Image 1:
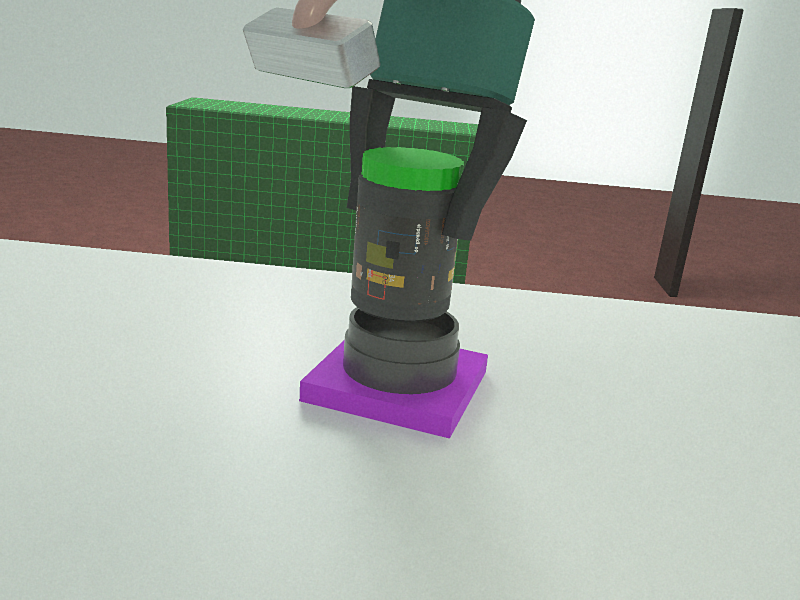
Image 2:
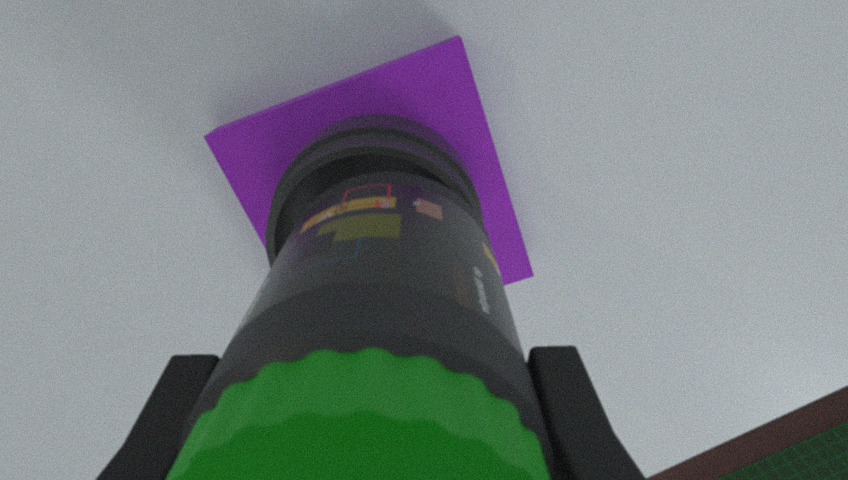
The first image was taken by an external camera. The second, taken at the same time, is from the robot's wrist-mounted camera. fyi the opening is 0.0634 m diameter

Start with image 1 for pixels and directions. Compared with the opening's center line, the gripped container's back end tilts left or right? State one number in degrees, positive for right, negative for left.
0.1
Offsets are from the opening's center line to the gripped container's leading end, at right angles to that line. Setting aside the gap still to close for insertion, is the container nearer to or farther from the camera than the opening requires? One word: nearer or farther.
farther
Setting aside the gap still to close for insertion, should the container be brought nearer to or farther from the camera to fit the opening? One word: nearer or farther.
nearer
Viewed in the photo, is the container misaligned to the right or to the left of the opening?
Left
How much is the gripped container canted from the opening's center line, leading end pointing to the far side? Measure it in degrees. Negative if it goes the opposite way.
1.1
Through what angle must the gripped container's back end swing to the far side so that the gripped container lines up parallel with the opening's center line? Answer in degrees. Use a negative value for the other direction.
1.1
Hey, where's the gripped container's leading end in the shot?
(400, 303)
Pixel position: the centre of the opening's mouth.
(404, 319)
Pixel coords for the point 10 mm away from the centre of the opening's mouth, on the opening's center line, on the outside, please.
(405, 304)
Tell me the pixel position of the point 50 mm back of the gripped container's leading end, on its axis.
(407, 226)
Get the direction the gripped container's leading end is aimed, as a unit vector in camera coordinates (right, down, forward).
[-0.09, 0.92, 0.37]
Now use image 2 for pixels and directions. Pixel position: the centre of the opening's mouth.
(374, 250)
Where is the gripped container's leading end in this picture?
(391, 267)
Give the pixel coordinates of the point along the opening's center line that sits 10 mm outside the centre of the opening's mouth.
(372, 265)
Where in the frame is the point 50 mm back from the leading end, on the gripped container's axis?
(379, 376)
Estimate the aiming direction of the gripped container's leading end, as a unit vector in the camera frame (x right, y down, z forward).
[-0.01, -0.42, 0.91]
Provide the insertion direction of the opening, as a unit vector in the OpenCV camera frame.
[-0.02, -0.43, 0.90]
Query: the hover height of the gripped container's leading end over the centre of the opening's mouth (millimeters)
9.0 mm
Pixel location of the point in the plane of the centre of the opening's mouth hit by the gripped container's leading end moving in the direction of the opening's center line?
(392, 254)
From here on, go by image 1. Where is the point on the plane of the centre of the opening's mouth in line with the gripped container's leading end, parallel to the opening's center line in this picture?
(398, 316)
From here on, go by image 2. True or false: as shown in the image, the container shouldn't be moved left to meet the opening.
False
